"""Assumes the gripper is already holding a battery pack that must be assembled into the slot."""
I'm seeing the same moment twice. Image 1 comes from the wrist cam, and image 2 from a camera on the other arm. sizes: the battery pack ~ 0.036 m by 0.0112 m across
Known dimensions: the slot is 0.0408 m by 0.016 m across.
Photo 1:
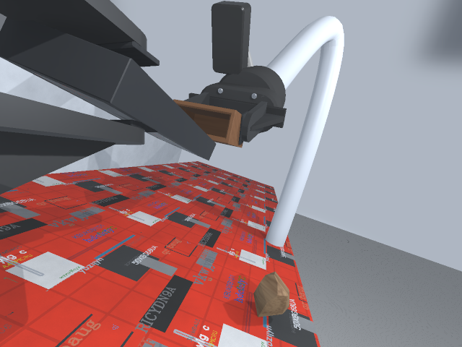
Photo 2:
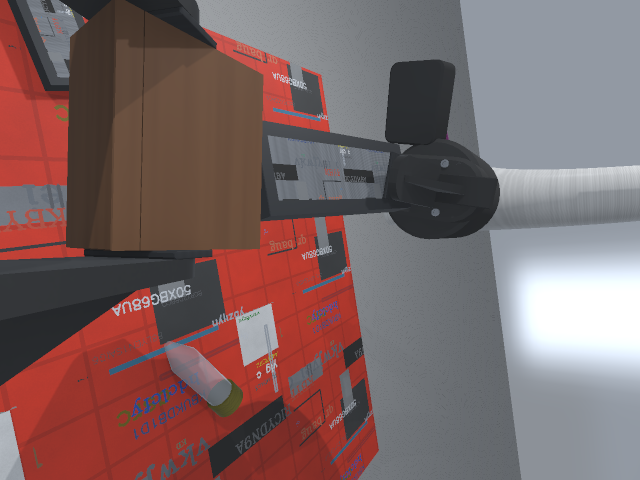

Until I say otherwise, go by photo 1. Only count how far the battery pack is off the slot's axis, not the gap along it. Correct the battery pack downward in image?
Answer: No
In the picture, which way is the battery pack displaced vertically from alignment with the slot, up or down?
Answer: Down
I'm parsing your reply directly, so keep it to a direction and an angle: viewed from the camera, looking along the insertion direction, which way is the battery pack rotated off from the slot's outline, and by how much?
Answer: clockwise 9.9°
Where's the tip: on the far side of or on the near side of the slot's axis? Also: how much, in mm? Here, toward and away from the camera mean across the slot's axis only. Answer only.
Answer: near side, 5.4 mm
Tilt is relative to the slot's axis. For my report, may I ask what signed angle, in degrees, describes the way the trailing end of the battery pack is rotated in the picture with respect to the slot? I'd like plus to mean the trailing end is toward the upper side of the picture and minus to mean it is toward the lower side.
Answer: +8.6°
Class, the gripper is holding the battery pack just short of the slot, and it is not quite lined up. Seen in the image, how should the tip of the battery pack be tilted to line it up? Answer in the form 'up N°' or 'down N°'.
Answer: up 8.6°
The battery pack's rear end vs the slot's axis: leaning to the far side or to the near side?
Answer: near side
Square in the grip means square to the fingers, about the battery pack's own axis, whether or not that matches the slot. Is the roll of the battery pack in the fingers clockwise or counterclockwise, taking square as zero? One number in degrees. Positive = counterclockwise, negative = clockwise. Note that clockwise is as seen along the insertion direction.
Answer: -21.0
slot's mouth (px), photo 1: (200, 120)
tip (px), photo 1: (186, 141)
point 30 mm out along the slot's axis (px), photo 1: (179, 111)
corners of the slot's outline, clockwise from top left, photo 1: (176, 104), (229, 114), (224, 137), (172, 126)
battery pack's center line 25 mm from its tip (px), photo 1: (171, 131)
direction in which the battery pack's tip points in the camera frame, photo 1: [0.14, 0.08, 0.99]
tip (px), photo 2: (253, 171)
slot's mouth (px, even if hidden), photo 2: (235, 166)
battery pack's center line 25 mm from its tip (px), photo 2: (302, 174)
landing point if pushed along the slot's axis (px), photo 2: (203, 160)
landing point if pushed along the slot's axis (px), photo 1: (200, 144)
